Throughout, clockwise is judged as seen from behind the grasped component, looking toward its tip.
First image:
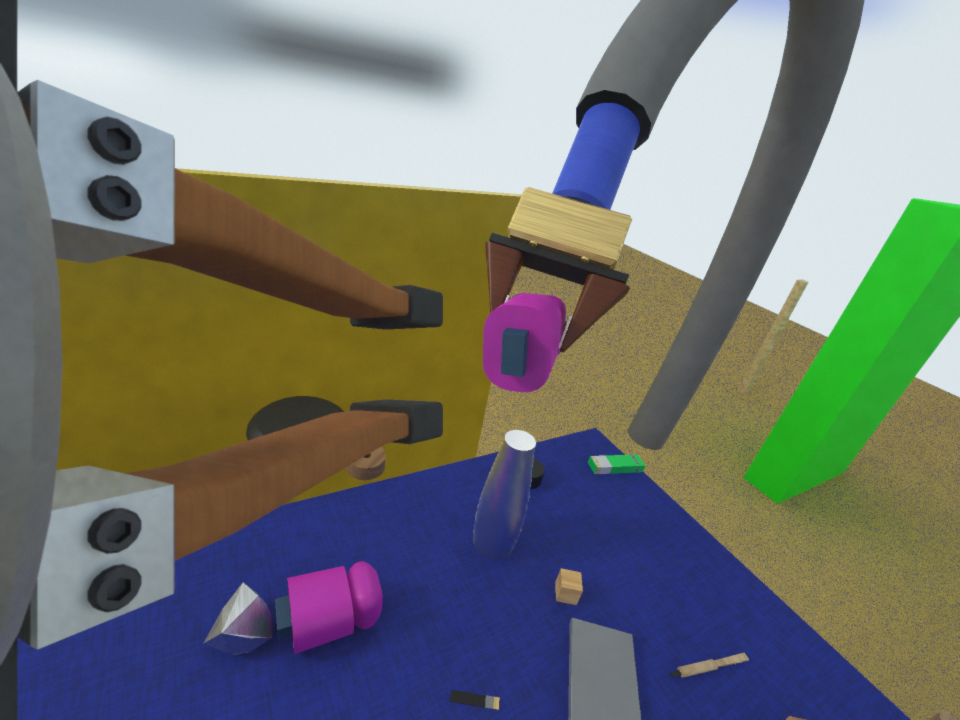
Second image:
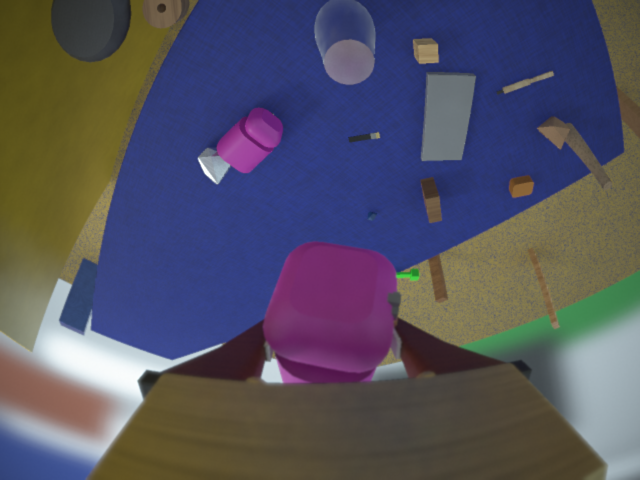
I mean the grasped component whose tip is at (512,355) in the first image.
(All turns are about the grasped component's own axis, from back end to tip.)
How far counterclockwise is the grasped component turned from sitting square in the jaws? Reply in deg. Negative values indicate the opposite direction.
-13
